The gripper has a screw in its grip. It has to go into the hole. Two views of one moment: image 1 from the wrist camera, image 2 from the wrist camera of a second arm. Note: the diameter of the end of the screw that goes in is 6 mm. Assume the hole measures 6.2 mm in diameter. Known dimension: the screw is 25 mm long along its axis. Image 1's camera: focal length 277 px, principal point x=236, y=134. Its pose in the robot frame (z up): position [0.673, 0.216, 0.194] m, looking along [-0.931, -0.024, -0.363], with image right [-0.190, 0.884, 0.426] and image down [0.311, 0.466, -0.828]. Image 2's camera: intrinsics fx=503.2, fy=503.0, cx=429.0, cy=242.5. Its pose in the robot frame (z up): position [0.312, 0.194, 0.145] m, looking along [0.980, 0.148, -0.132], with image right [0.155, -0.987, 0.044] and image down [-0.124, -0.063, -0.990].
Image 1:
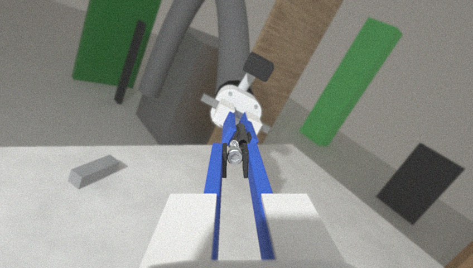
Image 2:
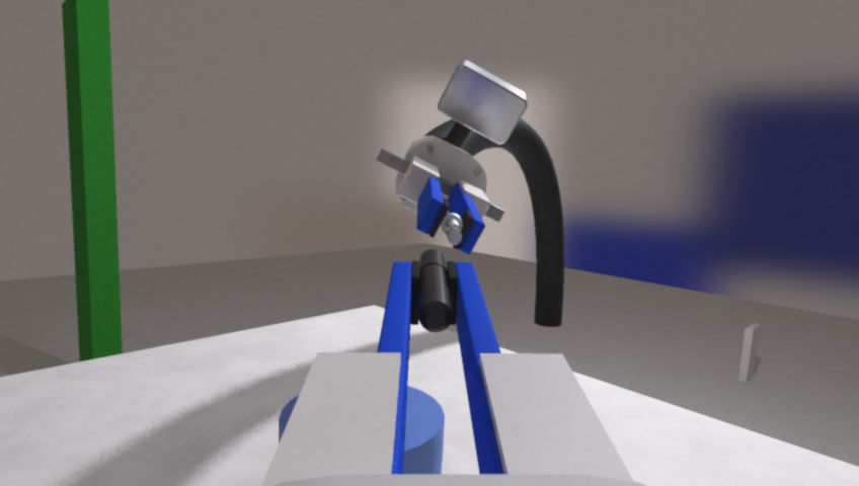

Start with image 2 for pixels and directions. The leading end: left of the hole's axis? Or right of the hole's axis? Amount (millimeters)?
right, 9 mm
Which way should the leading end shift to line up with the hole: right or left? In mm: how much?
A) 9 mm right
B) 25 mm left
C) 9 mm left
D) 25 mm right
C
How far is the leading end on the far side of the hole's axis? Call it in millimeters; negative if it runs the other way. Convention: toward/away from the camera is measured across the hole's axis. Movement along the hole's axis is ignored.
-1
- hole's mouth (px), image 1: x=242, y=143
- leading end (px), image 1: x=234, y=144
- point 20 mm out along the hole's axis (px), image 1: x=244, y=152
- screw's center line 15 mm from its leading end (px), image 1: x=234, y=152
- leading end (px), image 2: x=454, y=237
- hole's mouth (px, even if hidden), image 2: x=432, y=261
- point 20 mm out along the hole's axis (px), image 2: x=431, y=245
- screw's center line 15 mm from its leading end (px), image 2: x=452, y=228
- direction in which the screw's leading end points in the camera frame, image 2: [0.01, 0.27, -0.96]
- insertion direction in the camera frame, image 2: [0.01, 0.27, -0.96]
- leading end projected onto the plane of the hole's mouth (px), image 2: x=458, y=254
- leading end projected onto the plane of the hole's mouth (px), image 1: x=233, y=135
